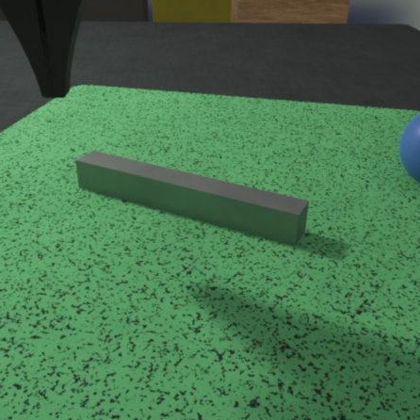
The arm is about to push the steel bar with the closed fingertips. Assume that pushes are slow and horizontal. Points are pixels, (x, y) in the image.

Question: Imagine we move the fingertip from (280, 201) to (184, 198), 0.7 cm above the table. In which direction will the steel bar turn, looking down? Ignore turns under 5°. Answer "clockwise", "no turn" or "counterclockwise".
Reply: clockwise
